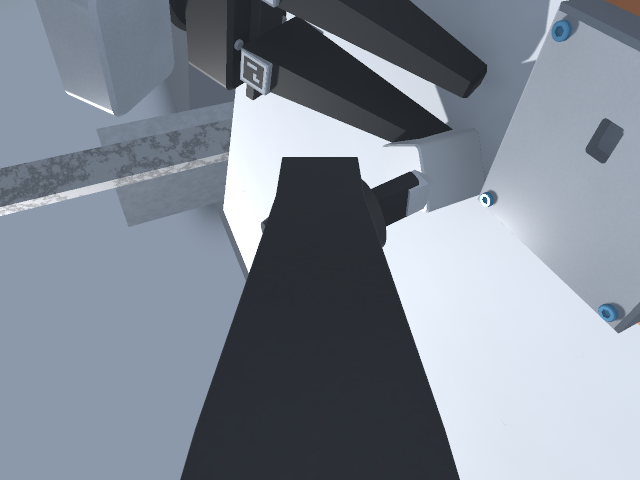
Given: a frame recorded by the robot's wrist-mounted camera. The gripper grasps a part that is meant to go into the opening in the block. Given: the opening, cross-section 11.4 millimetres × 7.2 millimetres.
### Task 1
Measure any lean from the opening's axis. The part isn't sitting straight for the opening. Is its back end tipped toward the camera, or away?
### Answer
Away
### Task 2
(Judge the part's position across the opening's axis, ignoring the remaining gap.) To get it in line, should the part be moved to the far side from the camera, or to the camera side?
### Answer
To the camera side, 10.9 mm.
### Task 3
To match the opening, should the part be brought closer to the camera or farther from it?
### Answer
Closer
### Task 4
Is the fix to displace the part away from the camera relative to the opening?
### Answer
No
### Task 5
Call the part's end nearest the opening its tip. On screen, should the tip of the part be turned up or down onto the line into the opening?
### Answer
down
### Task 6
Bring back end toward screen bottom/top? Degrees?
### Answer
Toward screen top, 7°
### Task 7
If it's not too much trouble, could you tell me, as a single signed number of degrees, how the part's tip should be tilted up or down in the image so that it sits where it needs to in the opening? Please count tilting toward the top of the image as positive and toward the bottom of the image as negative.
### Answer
-7°
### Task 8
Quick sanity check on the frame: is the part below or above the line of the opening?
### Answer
Above
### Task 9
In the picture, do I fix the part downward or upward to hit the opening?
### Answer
Fix it downward in the picture.
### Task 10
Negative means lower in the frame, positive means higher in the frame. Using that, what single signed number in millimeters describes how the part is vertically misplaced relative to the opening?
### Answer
+3.3 mm
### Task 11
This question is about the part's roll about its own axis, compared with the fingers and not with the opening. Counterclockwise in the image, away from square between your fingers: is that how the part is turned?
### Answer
No
